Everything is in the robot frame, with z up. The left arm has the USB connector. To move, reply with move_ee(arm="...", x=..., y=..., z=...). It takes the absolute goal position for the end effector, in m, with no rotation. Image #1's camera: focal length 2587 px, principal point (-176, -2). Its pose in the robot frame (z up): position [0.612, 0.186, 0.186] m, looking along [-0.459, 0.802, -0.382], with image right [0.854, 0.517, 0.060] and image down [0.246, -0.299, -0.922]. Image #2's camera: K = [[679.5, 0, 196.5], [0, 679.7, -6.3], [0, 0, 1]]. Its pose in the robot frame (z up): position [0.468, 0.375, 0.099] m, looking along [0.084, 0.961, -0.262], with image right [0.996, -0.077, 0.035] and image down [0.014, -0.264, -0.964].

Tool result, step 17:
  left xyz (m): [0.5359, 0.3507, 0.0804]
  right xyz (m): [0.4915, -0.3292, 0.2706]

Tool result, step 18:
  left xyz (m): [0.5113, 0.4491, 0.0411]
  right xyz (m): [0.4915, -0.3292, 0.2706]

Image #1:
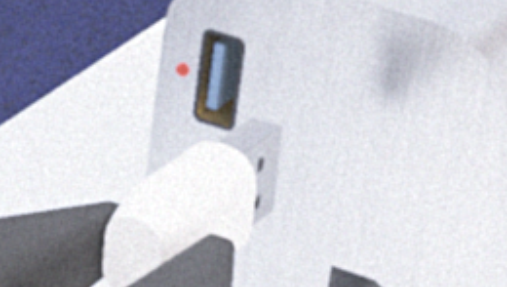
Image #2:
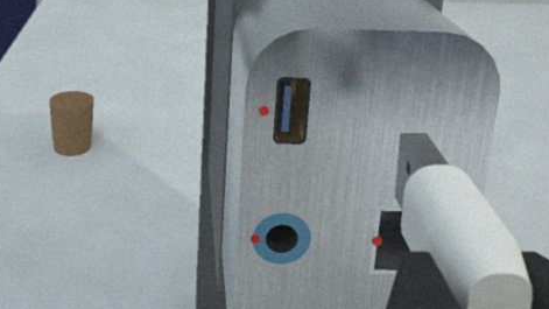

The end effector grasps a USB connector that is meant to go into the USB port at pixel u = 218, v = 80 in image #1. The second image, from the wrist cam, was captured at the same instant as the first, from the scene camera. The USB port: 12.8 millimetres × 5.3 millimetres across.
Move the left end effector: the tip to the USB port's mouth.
move_ee(arm="left", x=0.4960, y=0.4708, z=0.0407)

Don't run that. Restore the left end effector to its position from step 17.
move_ee(arm="left", x=0.5359, y=0.3507, z=0.0804)
